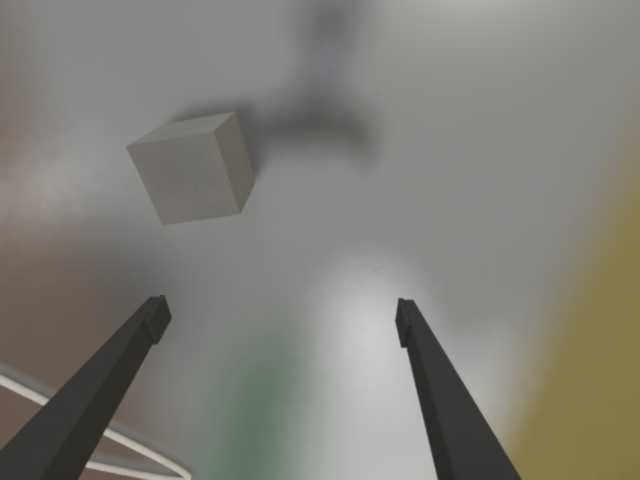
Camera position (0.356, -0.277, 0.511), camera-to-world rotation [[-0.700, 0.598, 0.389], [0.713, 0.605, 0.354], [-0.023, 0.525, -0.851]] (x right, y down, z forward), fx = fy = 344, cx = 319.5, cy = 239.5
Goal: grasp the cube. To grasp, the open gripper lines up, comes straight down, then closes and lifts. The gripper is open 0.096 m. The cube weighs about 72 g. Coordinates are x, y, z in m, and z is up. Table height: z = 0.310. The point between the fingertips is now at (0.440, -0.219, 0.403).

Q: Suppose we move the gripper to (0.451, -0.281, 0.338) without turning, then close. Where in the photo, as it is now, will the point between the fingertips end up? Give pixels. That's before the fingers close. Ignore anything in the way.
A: (196, 171)

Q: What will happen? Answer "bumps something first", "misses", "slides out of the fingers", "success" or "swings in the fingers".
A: success

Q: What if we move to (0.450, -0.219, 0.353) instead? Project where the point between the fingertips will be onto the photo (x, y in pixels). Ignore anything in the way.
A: (280, 254)

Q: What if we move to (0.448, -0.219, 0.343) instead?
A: (285, 242)

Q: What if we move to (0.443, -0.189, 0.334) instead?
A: (329, 258)

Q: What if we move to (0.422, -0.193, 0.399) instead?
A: (356, 311)
